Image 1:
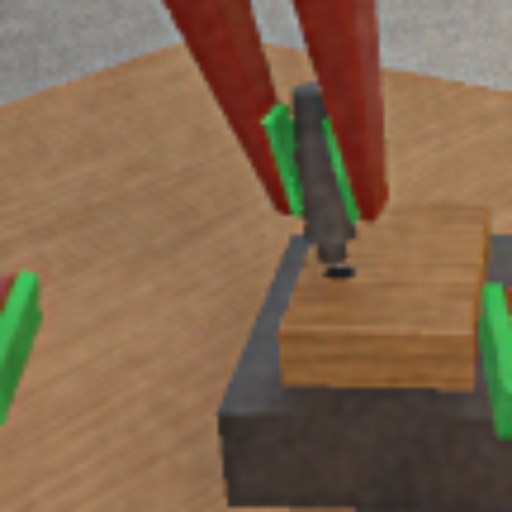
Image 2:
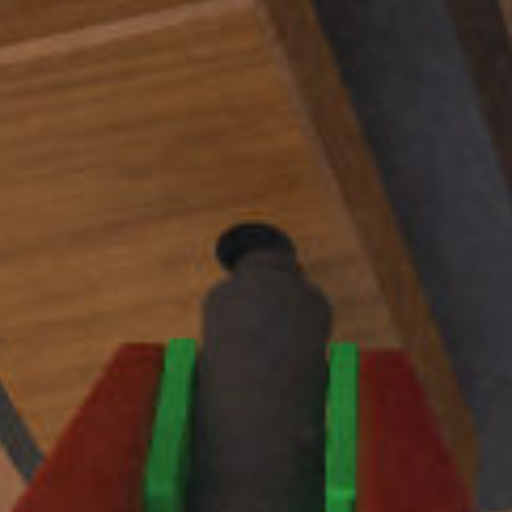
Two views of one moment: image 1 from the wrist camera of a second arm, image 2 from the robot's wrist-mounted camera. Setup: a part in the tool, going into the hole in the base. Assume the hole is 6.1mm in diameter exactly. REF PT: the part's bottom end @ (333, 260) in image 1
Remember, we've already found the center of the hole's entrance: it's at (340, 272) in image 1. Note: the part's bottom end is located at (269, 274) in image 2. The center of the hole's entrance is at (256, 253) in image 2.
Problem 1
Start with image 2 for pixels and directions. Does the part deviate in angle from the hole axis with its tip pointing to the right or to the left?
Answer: left

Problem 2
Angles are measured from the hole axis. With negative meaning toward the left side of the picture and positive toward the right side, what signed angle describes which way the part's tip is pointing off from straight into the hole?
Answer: -4°

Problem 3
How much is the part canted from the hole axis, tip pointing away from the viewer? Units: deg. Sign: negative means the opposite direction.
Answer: -3

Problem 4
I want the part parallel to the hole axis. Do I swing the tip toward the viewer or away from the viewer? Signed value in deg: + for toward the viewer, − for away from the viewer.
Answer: -3
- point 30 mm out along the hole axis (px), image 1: (331, 126)
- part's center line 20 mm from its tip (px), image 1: (324, 160)
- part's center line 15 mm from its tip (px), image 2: (260, 412)
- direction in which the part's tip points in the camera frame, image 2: [0.02, -0.75, 0.67]
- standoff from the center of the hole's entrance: 2.5 mm
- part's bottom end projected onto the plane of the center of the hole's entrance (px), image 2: (273, 254)
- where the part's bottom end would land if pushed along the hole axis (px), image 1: (334, 271)
